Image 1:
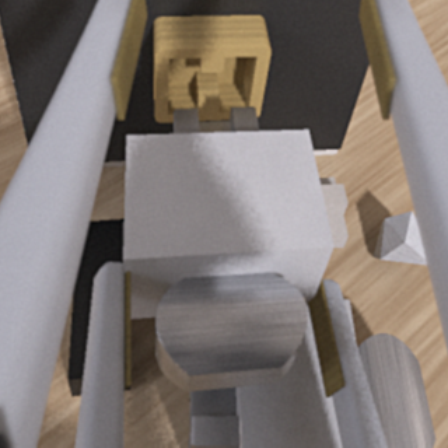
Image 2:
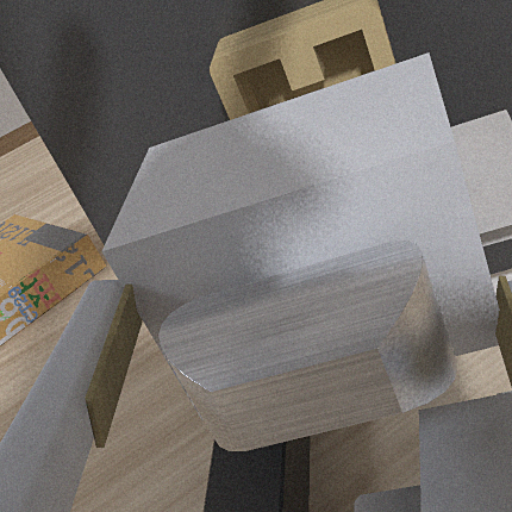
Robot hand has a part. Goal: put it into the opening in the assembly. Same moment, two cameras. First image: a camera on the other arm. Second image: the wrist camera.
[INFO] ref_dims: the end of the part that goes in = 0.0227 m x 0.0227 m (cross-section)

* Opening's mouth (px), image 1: (211, 86)
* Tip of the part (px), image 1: (212, 131)
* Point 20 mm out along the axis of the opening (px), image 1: (217, 140)
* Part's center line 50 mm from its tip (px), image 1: (227, 303)
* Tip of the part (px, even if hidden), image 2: (318, 157)
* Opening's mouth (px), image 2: (319, 115)
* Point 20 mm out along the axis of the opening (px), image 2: (319, 157)
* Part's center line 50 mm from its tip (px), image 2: (311, 318)
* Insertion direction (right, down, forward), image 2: [0.00, -0.59, 0.81]
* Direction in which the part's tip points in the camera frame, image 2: [0.02, -0.60, 0.80]
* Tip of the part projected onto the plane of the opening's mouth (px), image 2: (318, 125)
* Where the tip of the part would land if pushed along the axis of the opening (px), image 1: (207, 90)
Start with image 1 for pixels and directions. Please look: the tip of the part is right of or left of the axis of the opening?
Left
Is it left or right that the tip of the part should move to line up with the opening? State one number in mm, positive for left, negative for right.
-1.1
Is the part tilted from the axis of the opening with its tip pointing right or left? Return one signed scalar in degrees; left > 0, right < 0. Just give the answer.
-1
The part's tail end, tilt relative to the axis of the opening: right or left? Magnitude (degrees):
Left, 1°
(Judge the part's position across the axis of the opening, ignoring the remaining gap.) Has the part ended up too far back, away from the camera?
Yes
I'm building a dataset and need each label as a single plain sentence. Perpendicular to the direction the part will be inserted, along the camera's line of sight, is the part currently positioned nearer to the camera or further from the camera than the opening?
It is positioned further from the camera.
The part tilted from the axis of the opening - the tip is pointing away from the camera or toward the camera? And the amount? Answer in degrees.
0°
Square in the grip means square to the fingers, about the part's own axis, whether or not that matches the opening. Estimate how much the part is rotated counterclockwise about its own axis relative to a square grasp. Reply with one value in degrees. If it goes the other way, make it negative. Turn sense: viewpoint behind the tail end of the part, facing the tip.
+19
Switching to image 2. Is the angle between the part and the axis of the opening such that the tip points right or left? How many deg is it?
Right, 1°
